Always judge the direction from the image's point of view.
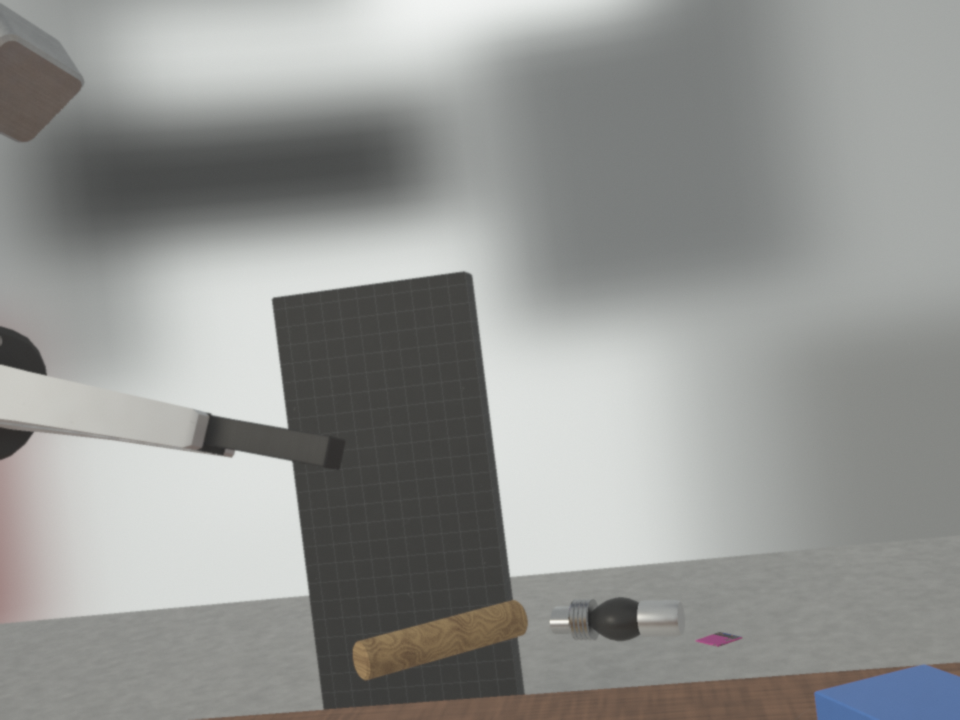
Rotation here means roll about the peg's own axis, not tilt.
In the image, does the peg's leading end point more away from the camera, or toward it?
toward
